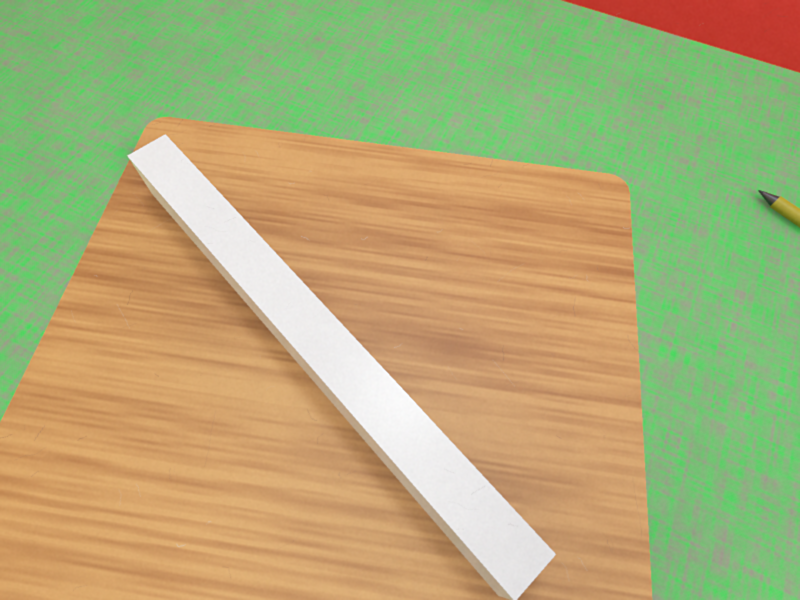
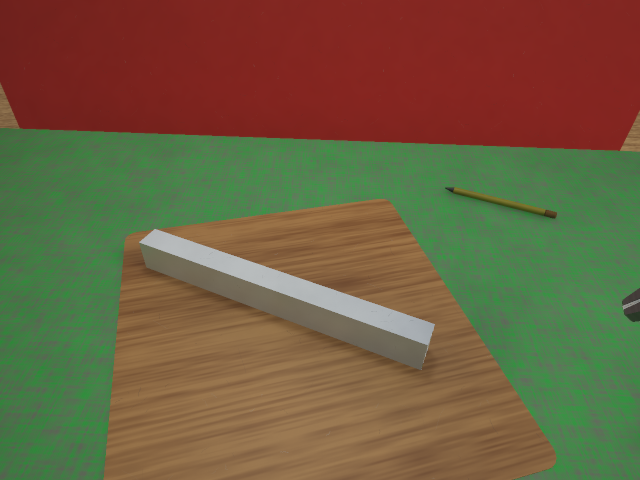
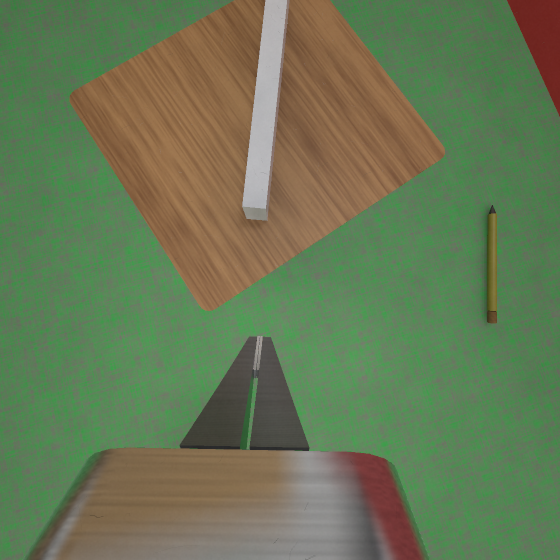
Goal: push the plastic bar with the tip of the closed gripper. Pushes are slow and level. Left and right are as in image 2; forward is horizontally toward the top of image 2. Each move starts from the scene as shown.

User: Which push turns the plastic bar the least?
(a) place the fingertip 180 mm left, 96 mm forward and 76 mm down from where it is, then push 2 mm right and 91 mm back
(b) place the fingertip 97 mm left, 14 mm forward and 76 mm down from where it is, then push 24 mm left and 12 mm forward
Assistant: (b)
